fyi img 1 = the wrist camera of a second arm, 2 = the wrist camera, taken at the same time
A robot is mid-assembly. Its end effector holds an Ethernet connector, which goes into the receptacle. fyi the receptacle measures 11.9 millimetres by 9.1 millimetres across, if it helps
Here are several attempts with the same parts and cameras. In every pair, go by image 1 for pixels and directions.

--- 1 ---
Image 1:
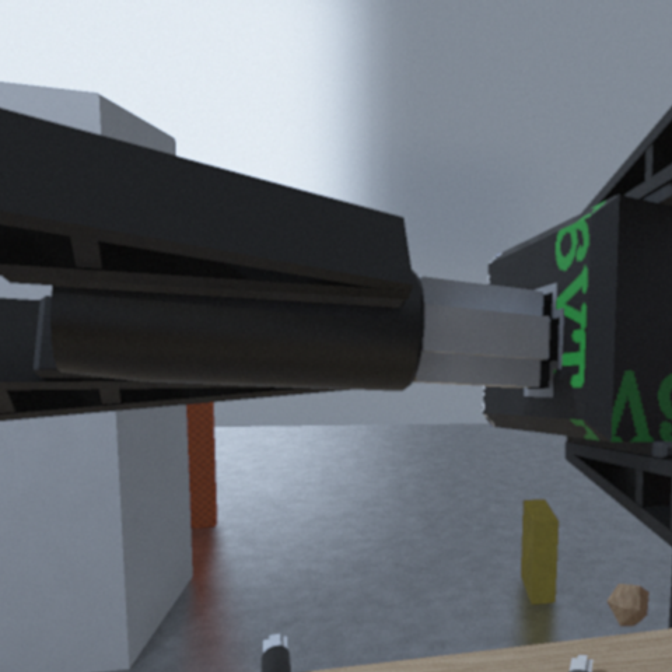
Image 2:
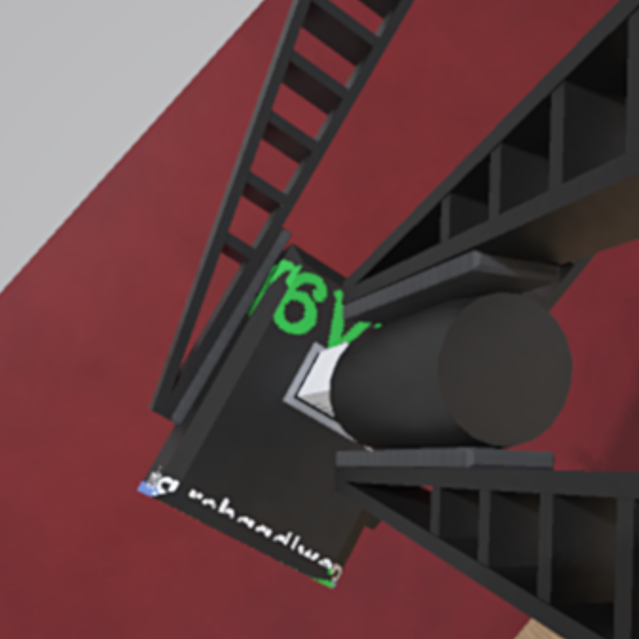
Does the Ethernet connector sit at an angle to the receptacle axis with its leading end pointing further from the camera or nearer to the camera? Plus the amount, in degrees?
0 deg

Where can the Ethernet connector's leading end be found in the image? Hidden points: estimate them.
(531, 341)

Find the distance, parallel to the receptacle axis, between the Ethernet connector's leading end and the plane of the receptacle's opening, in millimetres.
1 mm

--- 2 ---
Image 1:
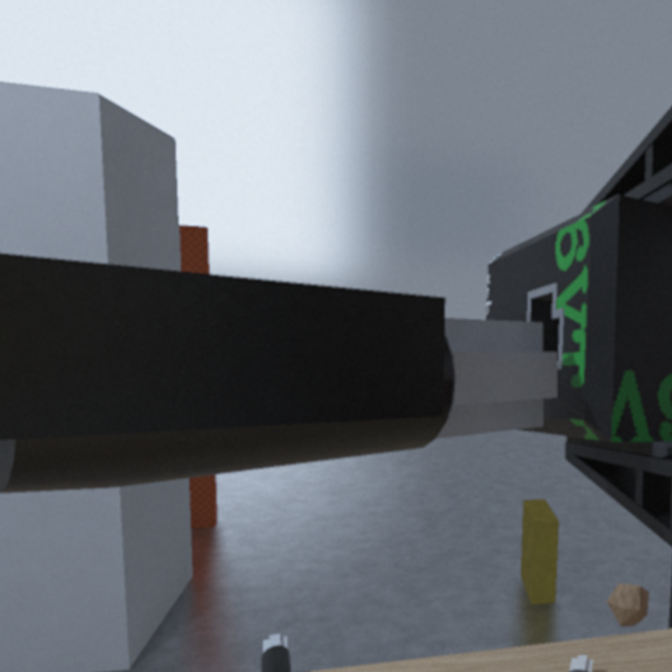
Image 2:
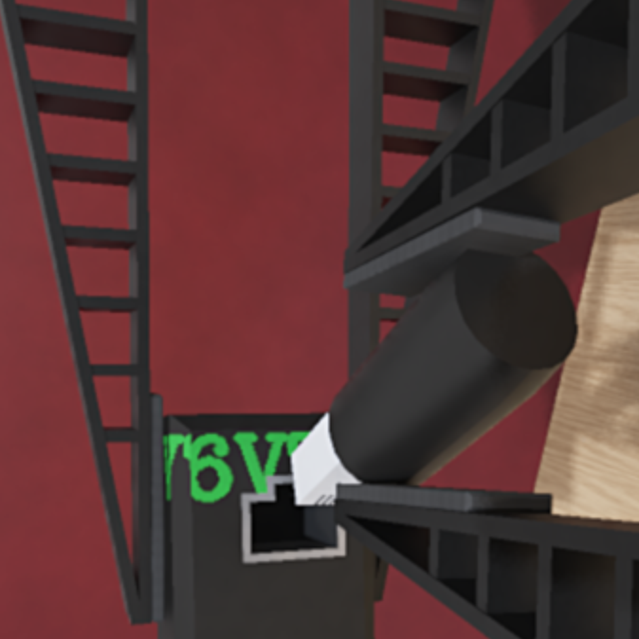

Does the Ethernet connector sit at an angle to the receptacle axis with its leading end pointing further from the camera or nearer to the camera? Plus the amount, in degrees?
Further, 21 deg

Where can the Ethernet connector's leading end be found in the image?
(523, 374)

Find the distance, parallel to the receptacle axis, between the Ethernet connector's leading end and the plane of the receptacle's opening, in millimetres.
4 mm

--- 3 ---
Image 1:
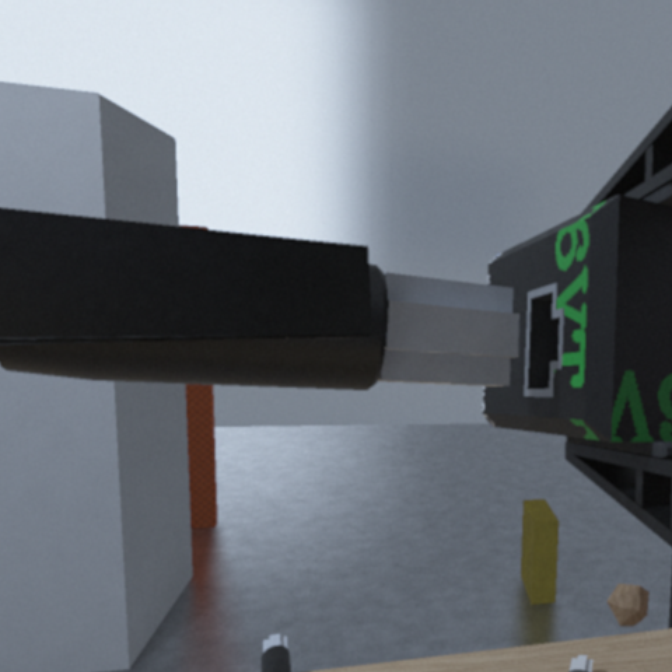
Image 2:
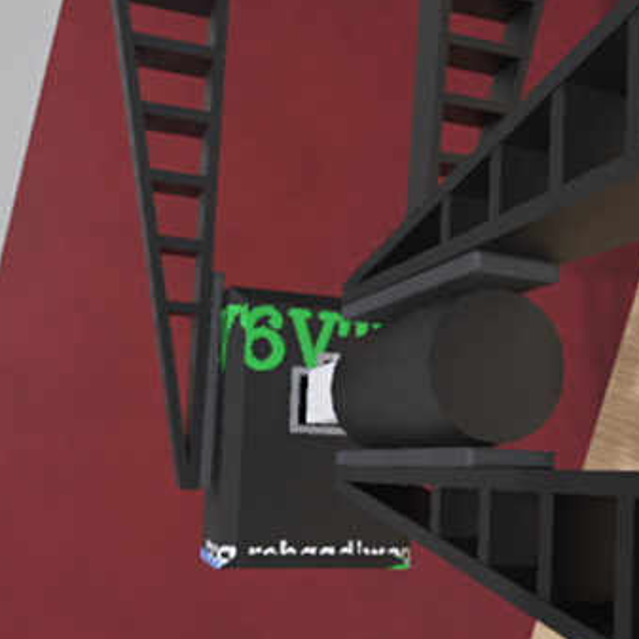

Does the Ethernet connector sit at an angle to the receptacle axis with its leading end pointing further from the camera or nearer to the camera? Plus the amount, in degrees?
0 deg

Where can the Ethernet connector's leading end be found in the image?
(503, 338)

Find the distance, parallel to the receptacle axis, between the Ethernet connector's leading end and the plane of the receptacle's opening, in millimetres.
5 mm

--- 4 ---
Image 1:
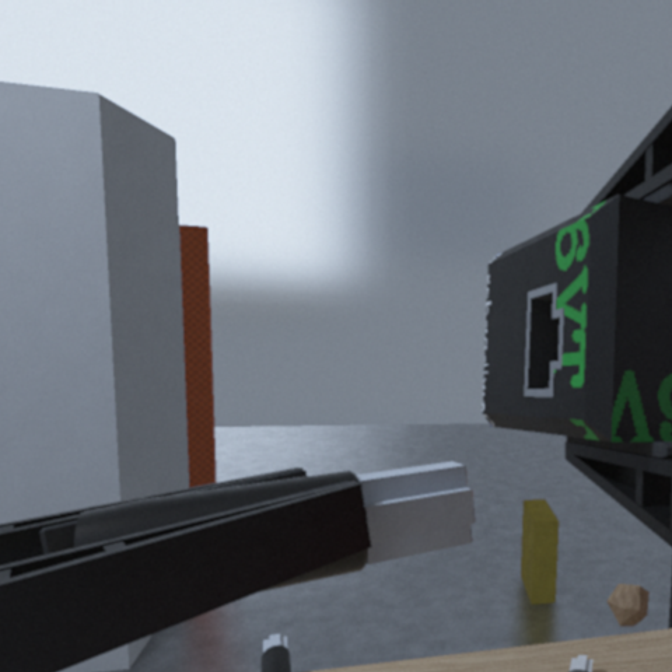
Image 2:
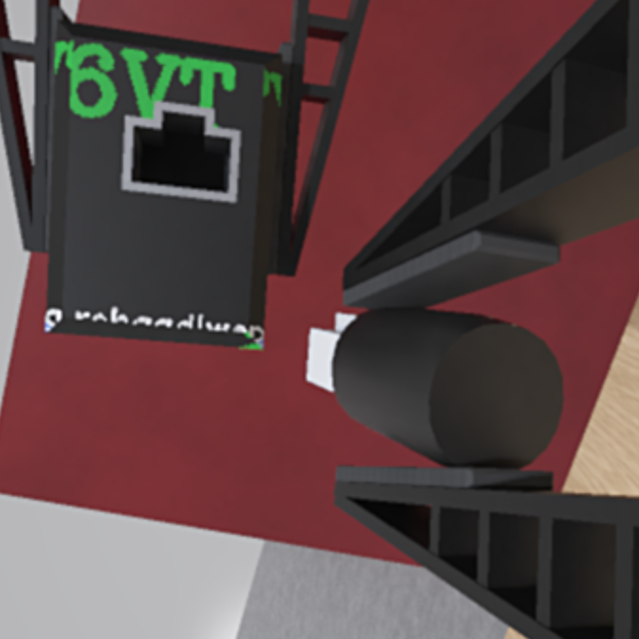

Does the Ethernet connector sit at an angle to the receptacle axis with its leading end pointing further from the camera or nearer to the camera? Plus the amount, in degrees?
Nearer, 1 deg

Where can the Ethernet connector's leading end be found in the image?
(463, 500)

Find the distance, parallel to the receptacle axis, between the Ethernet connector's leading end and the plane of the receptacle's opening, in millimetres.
2 mm

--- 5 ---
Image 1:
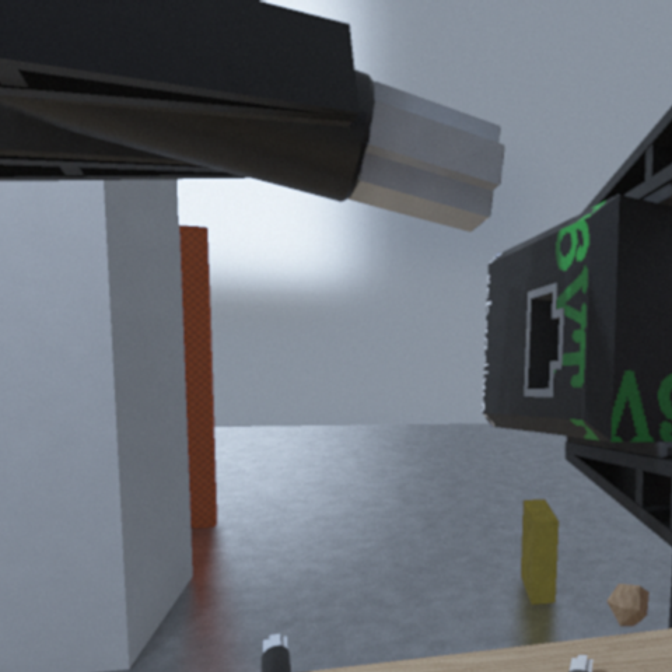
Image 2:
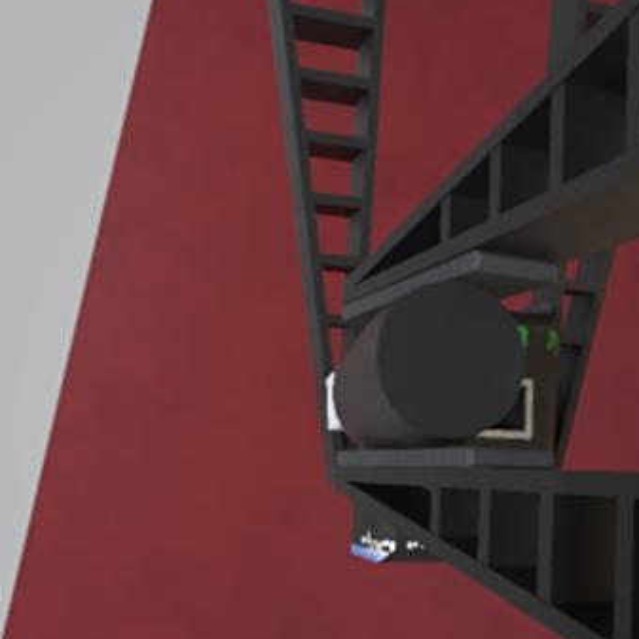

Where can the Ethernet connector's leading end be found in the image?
(486, 180)

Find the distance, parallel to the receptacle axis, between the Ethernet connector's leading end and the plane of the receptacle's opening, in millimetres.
7 mm

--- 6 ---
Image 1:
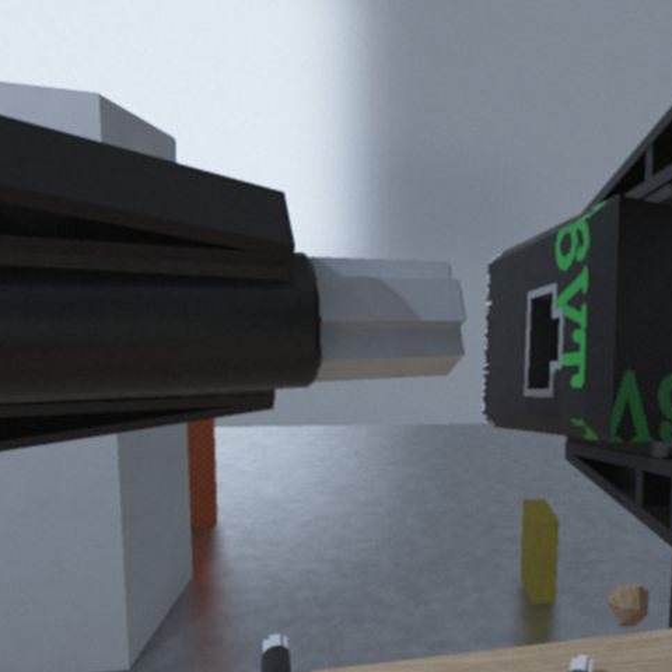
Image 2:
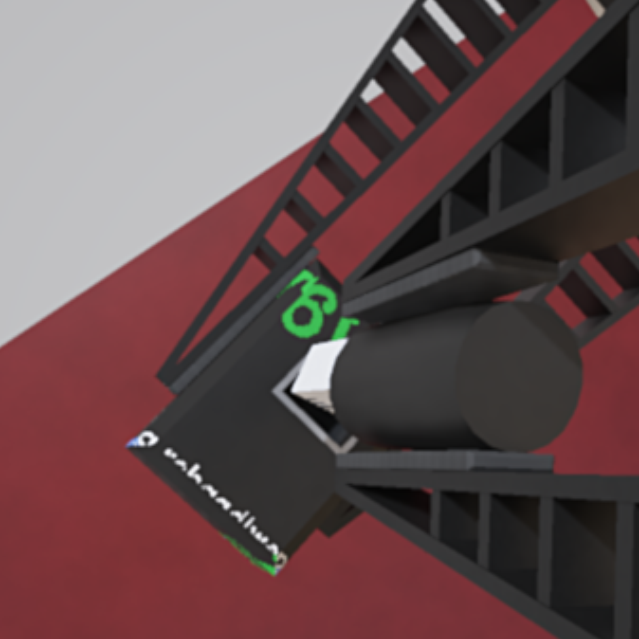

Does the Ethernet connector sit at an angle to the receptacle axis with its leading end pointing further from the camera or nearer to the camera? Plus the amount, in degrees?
Further, 2 deg

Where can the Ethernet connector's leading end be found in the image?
(449, 319)

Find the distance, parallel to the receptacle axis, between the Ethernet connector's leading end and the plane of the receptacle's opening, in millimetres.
12 mm
